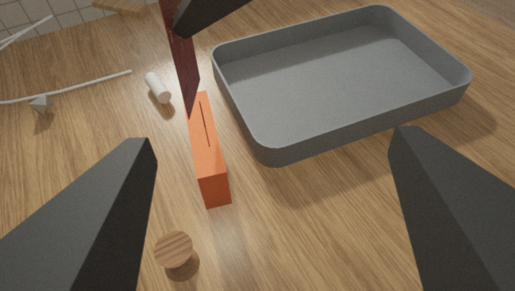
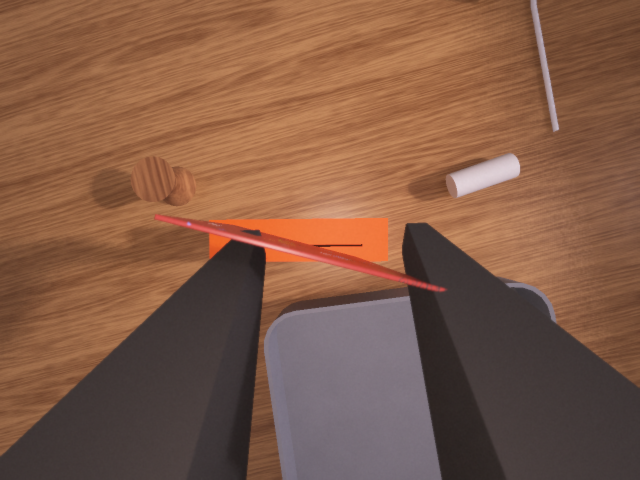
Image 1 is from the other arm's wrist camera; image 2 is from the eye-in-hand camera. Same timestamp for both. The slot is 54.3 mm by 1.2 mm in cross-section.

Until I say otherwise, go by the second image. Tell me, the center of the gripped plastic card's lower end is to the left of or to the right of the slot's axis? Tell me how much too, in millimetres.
4 mm left

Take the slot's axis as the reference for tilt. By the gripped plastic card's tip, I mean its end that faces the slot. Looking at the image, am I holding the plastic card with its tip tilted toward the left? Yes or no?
Yes

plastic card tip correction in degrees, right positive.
9

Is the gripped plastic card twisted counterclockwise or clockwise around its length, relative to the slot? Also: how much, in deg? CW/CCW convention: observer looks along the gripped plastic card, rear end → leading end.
15 degrees clockwise

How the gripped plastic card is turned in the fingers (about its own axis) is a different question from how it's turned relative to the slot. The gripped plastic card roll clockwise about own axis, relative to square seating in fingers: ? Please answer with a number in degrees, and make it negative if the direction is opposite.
17

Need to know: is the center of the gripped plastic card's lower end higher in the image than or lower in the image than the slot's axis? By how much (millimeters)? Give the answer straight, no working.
3 mm higher

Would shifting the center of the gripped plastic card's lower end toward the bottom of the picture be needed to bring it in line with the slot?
Yes
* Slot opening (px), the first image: (204, 122)
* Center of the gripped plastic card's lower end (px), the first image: (194, 98)
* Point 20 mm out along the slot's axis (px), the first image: (200, 106)
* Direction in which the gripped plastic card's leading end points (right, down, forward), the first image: [0.06, 0.74, 0.67]
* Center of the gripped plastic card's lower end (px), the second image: (295, 242)
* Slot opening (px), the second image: (310, 245)
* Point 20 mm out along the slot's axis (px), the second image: (307, 247)
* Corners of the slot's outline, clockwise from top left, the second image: (262, 244), (360, 244), (360, 246), (262, 247)
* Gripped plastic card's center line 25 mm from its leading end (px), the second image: (297, 244)
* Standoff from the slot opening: 33 mm
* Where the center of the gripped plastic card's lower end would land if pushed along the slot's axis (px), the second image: (303, 240)
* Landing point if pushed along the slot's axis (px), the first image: (201, 126)

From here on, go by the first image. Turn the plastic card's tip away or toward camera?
away
